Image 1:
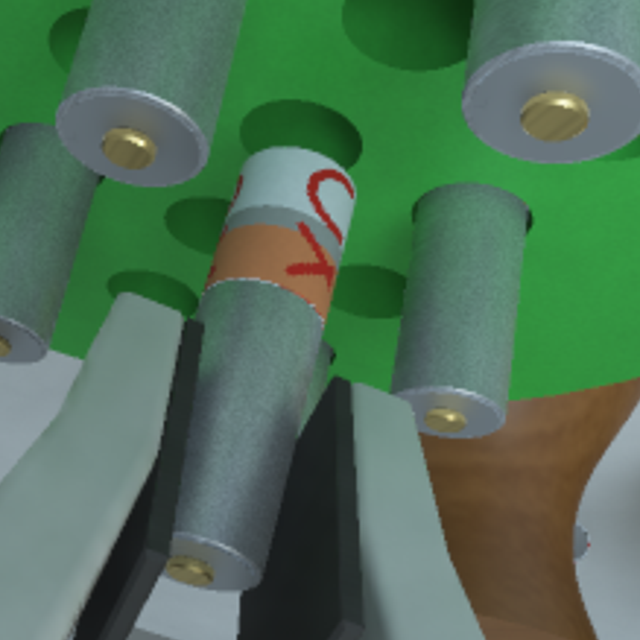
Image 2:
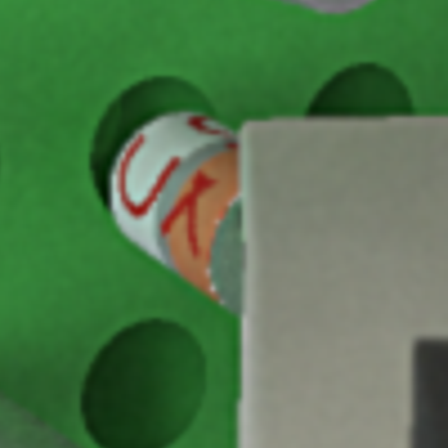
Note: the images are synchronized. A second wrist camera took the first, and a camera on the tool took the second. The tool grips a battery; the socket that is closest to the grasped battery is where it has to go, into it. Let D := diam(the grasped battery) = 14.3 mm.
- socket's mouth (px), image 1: (300, 140)
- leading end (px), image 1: (297, 185)
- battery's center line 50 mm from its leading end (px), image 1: (191, 564)
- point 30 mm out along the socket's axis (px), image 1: (257, 347)
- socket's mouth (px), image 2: (156, 151)
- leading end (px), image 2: (173, 181)
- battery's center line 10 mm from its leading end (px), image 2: (224, 213)
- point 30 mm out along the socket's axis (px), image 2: (328, 222)
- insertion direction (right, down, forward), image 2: [-0.55, -0.28, 0.79]
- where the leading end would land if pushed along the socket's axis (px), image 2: (124, 160)
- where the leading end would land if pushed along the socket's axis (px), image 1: (310, 123)

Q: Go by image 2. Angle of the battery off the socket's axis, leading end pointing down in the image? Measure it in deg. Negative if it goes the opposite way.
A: -5

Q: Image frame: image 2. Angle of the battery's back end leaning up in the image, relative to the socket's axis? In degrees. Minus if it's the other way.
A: -5

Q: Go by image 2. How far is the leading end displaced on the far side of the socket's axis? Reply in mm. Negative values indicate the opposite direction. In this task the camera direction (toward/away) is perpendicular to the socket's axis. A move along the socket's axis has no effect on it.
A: -3.3

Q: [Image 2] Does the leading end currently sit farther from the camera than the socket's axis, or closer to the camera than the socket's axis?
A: closer

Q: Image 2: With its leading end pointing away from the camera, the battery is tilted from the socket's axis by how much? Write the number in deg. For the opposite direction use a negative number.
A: 1

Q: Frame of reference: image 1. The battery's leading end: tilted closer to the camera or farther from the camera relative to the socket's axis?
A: farther

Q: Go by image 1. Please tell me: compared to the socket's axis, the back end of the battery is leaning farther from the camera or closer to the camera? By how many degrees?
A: closer, 4 degrees

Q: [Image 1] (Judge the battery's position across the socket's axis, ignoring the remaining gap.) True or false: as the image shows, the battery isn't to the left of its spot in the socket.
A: True

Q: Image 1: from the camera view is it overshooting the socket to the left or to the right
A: to the right

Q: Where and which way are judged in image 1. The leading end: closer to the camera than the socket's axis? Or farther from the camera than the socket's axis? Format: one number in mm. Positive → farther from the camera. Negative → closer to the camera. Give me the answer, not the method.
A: -3.8

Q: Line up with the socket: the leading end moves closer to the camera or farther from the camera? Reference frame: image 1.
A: farther
